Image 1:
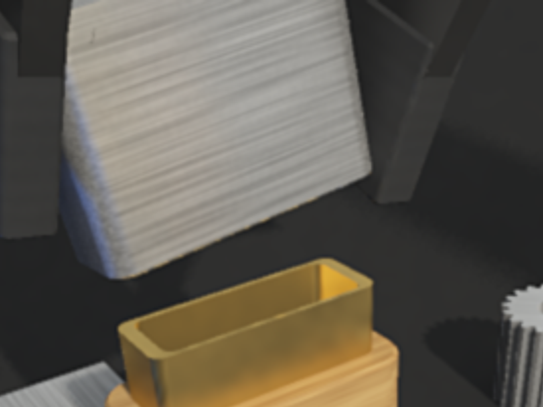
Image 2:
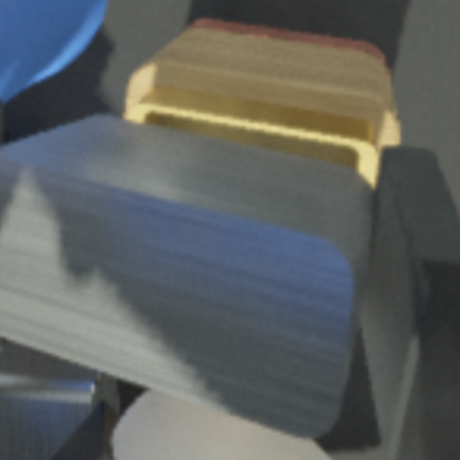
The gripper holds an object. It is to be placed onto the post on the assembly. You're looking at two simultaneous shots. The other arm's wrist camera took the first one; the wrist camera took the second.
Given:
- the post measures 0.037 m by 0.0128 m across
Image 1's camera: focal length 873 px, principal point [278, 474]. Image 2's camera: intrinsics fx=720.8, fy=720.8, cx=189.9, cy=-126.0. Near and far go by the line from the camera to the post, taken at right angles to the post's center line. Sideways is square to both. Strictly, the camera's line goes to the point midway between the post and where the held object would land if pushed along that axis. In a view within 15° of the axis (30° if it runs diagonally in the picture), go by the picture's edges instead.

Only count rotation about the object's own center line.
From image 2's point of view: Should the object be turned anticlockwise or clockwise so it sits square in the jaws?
anticlockwise

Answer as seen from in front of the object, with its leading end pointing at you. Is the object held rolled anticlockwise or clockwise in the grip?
anticlockwise

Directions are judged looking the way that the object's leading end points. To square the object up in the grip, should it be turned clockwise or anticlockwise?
anticlockwise

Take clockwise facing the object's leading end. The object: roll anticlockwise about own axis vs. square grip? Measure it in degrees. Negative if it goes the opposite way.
1.6
